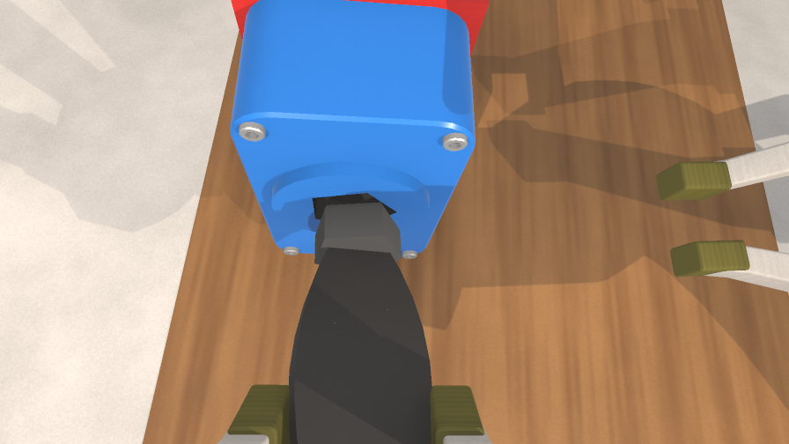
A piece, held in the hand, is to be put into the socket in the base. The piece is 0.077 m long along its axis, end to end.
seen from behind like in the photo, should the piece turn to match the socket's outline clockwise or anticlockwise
anticlockwise

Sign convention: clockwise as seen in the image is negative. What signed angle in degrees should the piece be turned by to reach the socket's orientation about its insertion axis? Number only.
12

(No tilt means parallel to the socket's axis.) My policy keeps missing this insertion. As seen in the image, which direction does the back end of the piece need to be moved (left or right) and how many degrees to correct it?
Left, 3 degrees

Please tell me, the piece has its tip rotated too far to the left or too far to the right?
Too far to the left.

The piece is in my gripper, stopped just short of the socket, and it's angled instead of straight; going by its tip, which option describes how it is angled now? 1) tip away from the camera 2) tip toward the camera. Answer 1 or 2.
1

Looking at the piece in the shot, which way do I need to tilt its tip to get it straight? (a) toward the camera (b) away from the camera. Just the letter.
a

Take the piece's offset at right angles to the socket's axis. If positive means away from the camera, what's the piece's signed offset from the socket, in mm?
-1.1 mm

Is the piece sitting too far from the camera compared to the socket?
No
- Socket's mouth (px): (351, 210)
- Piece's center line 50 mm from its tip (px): (360, 420)
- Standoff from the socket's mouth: 3.8 mm
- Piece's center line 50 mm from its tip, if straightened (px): (349, 423)
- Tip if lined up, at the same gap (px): (350, 223)
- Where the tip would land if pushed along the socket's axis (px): (356, 209)
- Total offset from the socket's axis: 1.9 mm
